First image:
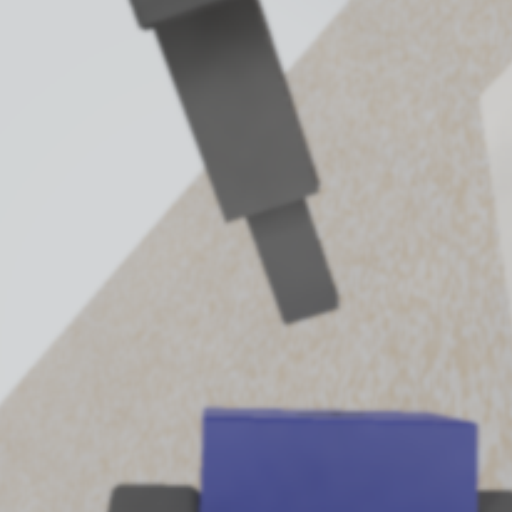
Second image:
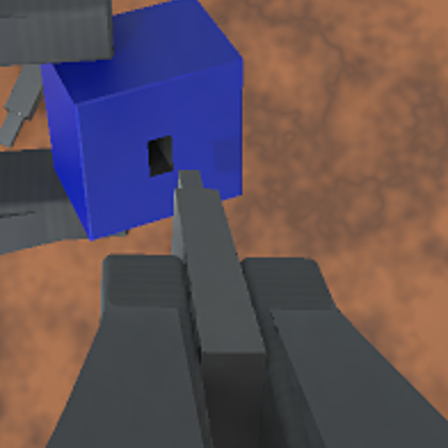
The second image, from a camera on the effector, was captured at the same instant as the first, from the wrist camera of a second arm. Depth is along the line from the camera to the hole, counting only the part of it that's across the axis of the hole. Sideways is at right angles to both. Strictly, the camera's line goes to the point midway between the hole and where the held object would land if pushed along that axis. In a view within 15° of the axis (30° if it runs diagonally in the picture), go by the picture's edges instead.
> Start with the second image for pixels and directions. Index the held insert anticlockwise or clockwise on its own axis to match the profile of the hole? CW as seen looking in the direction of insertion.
anticlockwise

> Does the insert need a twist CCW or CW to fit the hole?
It needs a 10° twist CCW.

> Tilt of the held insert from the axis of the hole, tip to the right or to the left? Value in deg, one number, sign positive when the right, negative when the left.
7

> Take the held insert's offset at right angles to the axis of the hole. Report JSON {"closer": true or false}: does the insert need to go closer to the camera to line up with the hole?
{"closer": false}

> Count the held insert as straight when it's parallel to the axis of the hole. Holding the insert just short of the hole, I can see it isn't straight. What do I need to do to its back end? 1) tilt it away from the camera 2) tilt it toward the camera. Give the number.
1

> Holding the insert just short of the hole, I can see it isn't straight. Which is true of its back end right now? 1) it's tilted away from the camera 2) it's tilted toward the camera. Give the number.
2

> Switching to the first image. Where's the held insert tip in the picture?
(312, 313)

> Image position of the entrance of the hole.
(329, 414)

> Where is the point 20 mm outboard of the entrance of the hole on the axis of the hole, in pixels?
(334, 212)

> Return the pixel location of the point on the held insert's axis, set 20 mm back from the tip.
(244, 120)

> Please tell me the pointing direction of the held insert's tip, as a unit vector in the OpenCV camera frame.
[0.33, 0.90, 0.28]

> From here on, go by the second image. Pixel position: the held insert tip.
(187, 190)

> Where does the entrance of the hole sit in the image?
(160, 156)

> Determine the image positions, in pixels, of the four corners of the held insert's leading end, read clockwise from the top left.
(178, 169), (199, 169), (196, 211), (175, 210)

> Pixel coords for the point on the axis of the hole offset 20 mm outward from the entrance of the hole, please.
(218, 251)

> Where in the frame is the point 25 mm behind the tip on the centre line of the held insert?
(203, 270)

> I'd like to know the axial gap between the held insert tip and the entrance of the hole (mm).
9.9

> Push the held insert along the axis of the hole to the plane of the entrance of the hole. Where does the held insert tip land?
(159, 145)

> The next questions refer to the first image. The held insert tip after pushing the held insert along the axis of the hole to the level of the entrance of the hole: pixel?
(310, 413)

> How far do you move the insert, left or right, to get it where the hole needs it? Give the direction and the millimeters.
1.9 mm right
